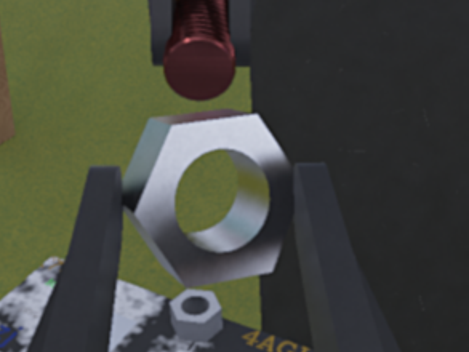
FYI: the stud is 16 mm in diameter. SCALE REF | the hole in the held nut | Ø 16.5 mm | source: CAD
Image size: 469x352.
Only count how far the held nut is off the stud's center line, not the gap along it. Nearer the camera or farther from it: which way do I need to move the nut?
Nearer the camera.
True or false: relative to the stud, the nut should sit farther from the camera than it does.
False
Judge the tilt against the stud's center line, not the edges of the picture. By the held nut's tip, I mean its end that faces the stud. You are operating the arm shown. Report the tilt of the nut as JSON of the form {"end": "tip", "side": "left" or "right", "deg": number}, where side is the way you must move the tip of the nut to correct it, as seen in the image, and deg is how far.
{"end": "tip", "side": "right", "deg": 20}
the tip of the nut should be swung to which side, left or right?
right
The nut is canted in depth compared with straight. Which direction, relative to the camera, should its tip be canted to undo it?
Toward the camera
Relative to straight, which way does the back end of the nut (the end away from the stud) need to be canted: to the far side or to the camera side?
Far side
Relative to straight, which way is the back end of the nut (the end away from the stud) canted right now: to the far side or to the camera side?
Camera side
